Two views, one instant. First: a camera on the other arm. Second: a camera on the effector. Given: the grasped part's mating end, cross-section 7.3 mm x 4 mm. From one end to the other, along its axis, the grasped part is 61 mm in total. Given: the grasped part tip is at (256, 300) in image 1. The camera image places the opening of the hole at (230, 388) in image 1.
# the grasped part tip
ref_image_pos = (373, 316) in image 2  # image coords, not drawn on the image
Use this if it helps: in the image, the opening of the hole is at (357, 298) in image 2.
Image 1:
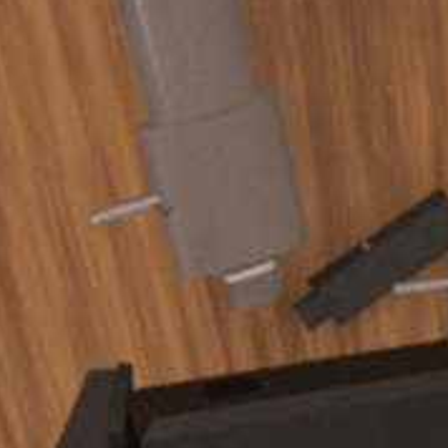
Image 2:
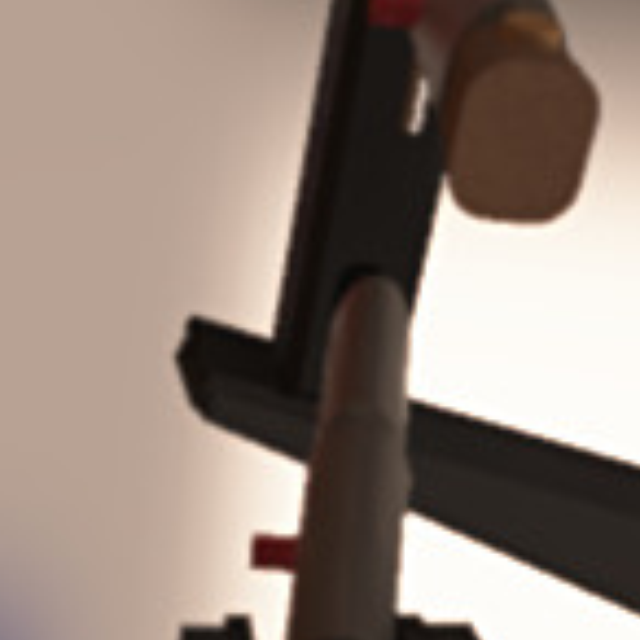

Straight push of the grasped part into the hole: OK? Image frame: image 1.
Not yet. Tilt the grasped part's rear end 11° right and 4° toward the camera, pivoting on its tip. Twist it 6° clockwise, as seen from its rear end. Shift the grasped part 3.6 mm left and 1.0 mm toward the camera. Then slide it straight in.
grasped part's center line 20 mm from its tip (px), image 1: (216, 143)
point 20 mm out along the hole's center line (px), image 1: (223, 238)
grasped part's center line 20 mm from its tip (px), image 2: (359, 451)
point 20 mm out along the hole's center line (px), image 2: (374, 396)
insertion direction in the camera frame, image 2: [0.03, -0.56, 0.83]
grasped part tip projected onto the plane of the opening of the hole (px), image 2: (363, 263)
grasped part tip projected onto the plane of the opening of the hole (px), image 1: (259, 383)
